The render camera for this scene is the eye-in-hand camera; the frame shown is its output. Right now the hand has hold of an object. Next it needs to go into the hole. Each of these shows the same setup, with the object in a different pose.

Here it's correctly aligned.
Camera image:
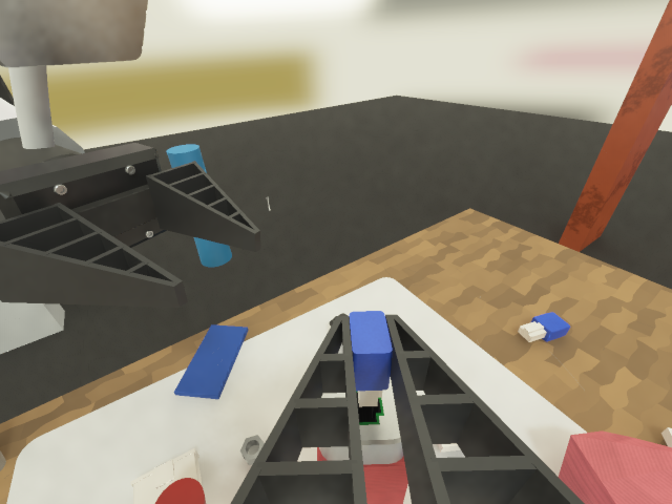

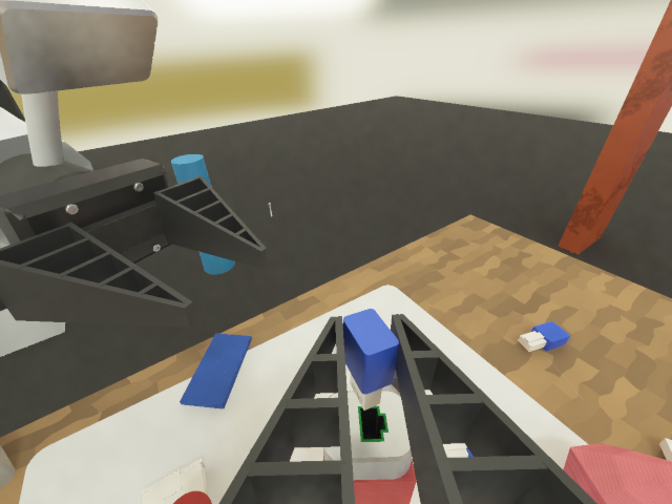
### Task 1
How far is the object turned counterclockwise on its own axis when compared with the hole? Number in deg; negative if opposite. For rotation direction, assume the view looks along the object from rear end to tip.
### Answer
22
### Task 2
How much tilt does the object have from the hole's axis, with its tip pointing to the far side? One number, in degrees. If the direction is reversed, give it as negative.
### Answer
-2
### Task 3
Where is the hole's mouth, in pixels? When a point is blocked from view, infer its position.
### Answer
(370, 423)
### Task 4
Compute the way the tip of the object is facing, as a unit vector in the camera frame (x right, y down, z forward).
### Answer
[0.02, 0.84, 0.54]

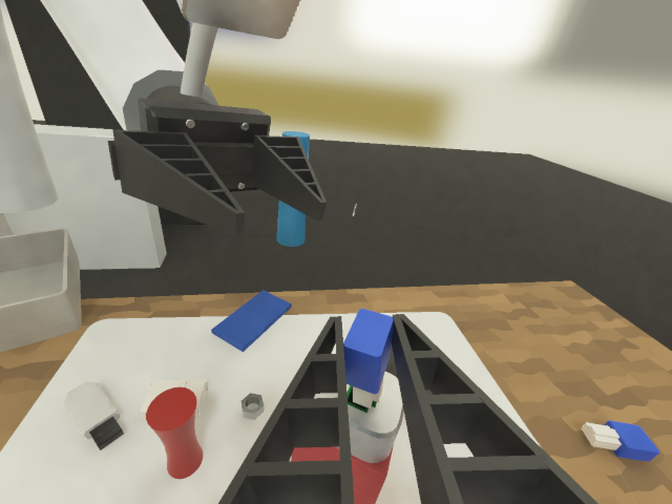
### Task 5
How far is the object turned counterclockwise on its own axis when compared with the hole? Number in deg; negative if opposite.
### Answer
-1
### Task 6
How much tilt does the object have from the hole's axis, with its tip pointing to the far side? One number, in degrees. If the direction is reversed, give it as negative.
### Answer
7
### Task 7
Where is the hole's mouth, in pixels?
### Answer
(360, 392)
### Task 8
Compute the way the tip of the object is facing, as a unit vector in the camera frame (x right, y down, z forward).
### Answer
[0.05, 0.82, 0.56]

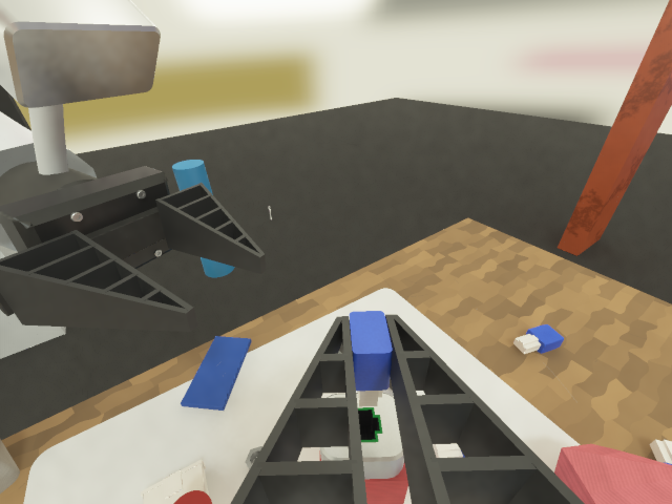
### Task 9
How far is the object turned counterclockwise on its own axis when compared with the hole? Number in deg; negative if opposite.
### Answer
0
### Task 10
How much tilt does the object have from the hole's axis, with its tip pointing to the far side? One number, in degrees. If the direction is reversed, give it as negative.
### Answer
0
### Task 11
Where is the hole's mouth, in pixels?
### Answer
(365, 424)
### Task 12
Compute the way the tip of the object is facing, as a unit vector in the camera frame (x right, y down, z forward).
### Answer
[0.05, 0.82, 0.56]

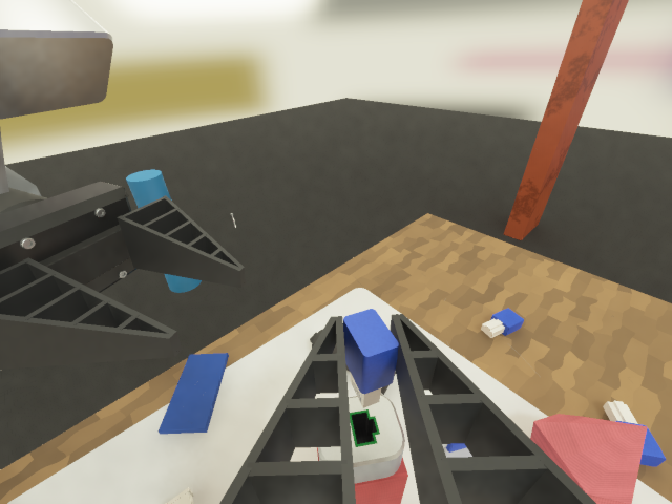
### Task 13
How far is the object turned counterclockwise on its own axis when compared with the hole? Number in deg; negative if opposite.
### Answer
12
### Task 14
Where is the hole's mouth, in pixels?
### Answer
(362, 427)
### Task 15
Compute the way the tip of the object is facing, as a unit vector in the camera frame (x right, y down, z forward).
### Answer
[0.02, 0.82, 0.57]

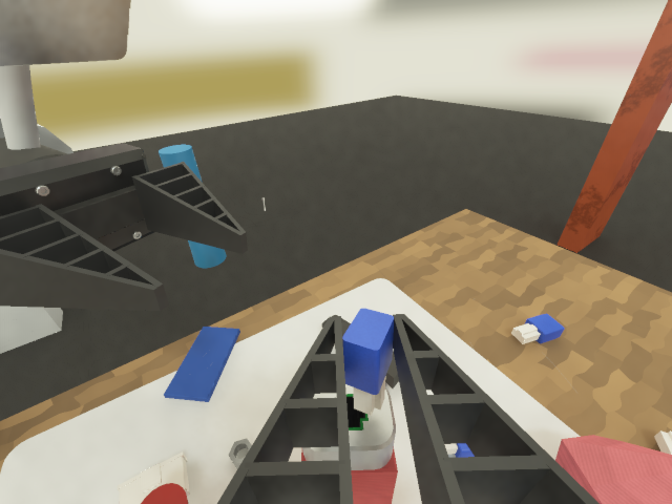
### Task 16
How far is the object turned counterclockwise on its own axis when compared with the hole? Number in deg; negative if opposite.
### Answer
-27
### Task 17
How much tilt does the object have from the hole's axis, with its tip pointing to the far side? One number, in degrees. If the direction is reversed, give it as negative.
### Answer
-7
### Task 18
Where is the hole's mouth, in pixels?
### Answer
(350, 411)
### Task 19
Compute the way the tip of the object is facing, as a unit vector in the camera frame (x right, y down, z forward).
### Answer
[0.05, 0.89, 0.46]

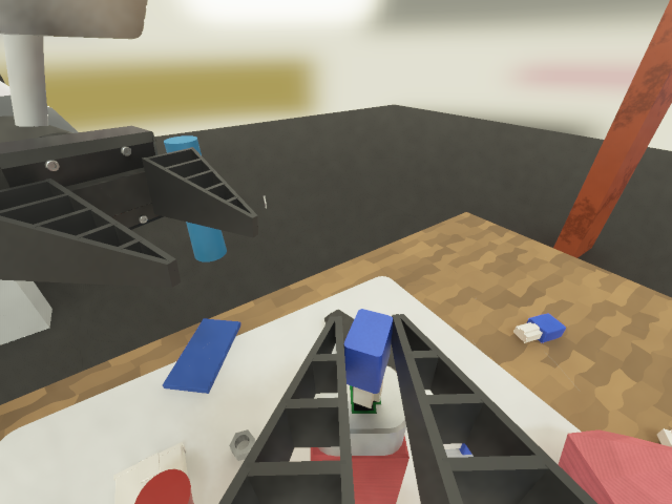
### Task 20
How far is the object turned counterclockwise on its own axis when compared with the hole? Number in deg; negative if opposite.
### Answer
-22
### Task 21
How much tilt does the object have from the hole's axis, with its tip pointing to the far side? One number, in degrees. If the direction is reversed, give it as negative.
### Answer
1
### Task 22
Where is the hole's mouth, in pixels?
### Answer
(362, 395)
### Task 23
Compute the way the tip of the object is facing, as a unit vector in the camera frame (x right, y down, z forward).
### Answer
[0.05, 0.82, 0.56]

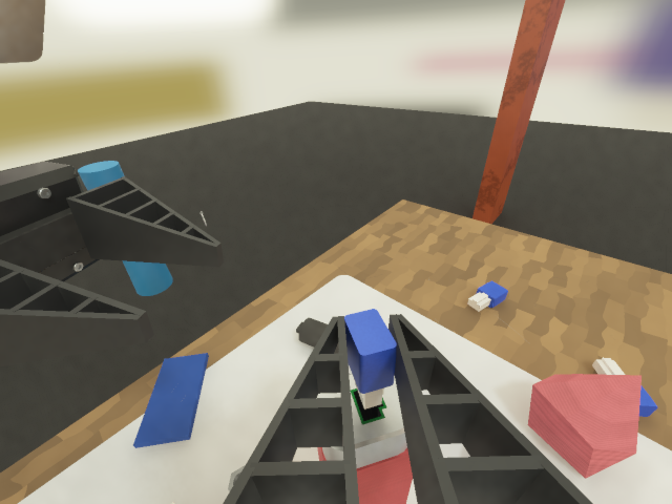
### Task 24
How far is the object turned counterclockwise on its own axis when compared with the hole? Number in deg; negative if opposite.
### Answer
0
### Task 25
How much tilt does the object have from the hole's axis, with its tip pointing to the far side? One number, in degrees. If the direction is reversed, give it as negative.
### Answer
0
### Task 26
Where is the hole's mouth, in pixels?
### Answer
(366, 403)
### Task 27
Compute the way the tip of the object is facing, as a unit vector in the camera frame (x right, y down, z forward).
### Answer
[0.06, 0.83, 0.55]
